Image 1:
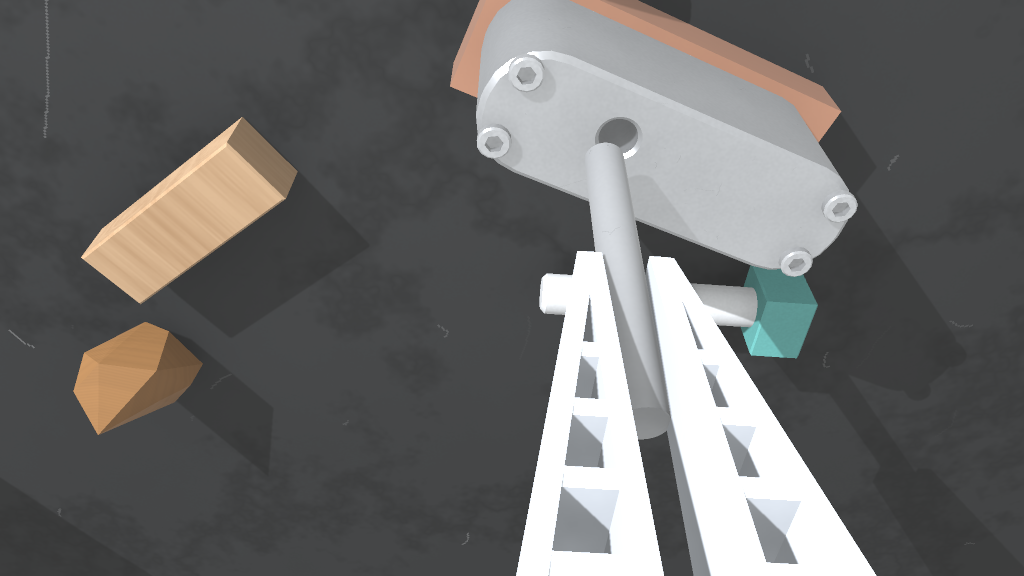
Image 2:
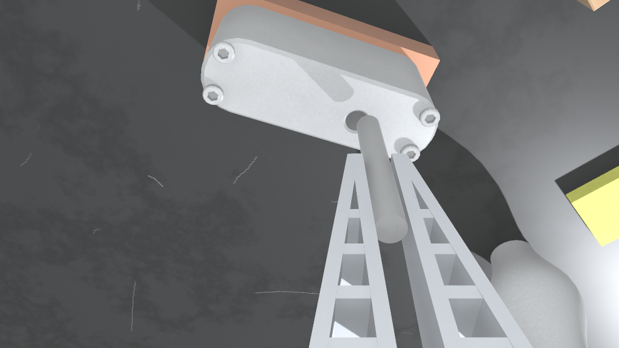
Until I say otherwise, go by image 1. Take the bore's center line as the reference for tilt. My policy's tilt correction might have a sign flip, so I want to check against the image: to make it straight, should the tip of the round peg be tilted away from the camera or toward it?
The tip should be tilted away from the camera.
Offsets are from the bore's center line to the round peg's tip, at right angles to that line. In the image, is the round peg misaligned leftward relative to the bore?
Yes
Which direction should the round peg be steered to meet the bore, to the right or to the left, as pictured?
It should be steered to the right.
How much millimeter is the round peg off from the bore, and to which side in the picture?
3 mm to the left
